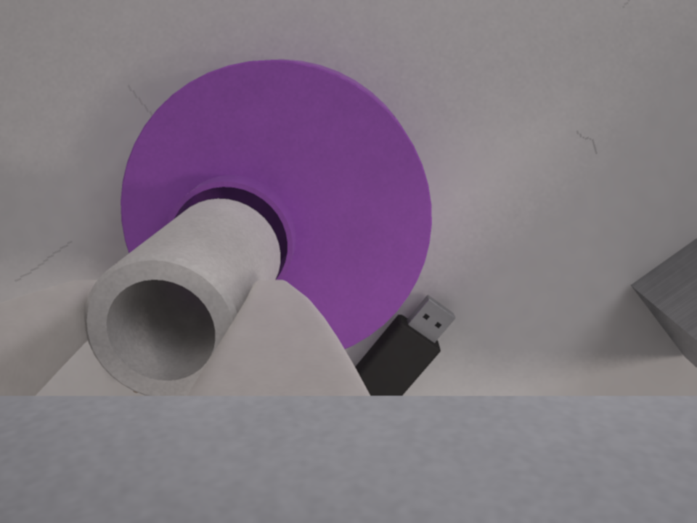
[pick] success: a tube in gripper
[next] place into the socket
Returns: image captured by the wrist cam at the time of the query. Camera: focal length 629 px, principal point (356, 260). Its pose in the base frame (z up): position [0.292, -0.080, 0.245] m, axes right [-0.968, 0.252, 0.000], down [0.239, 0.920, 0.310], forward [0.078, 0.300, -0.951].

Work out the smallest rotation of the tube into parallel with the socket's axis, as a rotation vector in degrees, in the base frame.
[-1, -2, 0]
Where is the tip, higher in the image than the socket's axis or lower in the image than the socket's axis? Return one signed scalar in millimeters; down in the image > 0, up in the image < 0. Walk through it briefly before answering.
Tip at (223, 254), socket at (228, 244)
Gap along the axis ≈ 6.9 mm
Pushed straight in, it lands at (228, 247)
Its miss has a component of 2.8 px down in the image
Scale that way ≈ 3.37 px/mm
Offset = 2.8 / 3.37 = 0.8 mm
So: +0.8
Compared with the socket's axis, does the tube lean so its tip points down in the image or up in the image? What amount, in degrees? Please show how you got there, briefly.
Tip at (223, 254)
50 mm back along its center line: (163, 328)
If it were straight, that would be at (173, 330)
The difference has a component of 1.7 px up in the image
At about 4.62 px/mm, that's 1.7 / 4.62 = 0.4 mm
Its rear end leans asin(0.4 / 50) = 0° that way
So: 0°
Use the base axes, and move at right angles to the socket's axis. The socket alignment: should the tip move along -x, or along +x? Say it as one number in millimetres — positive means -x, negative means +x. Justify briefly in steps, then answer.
Move right ≈ 0.1 mm, along [-0.97, 0.25, 0.00]
Move down in the image ≈ -0.8 mm, along [0.25, 0.97, 0.00]
x: 0.1 × -0.97 + -0.8 × 0.25 = -0.3 mm
So: +0.3
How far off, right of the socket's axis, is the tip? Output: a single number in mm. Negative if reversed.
-0.1
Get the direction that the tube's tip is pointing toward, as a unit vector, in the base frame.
[-0.04, 0.02, -1.00]
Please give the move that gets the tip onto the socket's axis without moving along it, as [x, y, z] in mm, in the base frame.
[-0.3, -0.8, 0.0]
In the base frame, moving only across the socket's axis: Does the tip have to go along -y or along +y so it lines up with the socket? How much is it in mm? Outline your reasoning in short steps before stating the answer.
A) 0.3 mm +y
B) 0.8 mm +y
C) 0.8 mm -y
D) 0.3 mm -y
Move right ≈ 0.1 mm, along [-0.97, 0.25, 0.00]
Move down in the image ≈ -0.8 mm, along [0.25, 0.97, 0.00]
y: 0.1 × 0.25 + -0.8 × 0.97 = -0.8 mm
So: C
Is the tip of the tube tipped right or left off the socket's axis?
right
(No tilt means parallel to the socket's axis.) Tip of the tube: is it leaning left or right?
Right.
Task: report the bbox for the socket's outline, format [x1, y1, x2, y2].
[170, 186, 287, 299]
